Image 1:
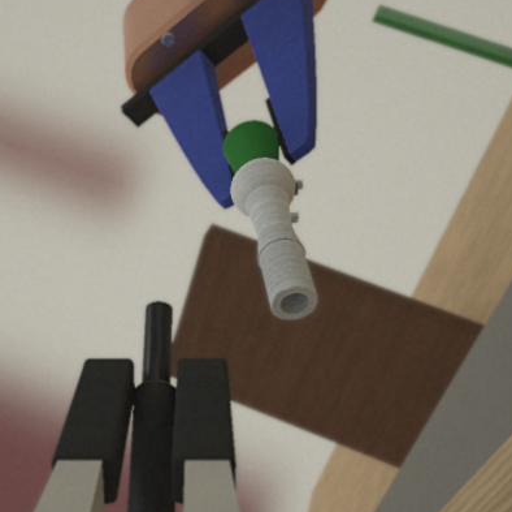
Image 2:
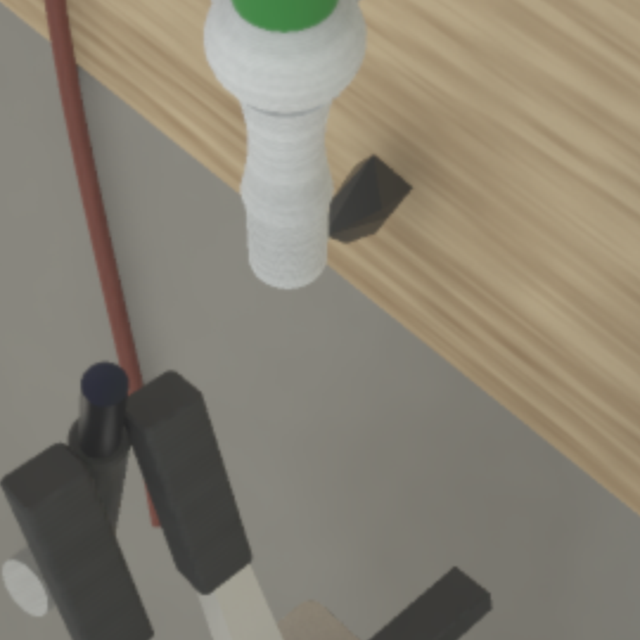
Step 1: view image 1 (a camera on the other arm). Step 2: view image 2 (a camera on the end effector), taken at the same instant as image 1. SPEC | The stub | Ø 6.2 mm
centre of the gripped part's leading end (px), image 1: (294, 303)
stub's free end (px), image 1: (159, 309)
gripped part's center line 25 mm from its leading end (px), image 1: (275, 234)
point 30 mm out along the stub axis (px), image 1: (162, 211)
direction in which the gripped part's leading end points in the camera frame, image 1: [0.10, 0.69, -0.72]
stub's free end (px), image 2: (105, 384)
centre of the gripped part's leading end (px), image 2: (287, 256)
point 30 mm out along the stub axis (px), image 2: (115, 277)
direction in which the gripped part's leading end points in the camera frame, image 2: [-0.01, 0.59, 0.81]
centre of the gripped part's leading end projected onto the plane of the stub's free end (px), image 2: (285, 263)
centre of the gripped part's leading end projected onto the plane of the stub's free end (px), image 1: (295, 311)
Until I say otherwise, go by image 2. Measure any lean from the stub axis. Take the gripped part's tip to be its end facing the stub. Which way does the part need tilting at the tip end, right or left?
Left
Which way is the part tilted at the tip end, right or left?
Right
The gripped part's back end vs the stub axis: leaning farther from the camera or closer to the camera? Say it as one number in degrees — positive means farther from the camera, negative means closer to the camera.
2
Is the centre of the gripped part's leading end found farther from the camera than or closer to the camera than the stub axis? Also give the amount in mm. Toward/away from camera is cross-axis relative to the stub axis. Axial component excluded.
23.6 mm farther
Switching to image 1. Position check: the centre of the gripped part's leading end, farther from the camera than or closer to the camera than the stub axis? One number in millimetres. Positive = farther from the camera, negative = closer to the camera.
2.3
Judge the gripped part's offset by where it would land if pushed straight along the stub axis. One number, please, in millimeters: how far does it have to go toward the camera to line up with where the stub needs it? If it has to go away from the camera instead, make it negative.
+2.3 mm
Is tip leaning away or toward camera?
toward
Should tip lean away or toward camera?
away
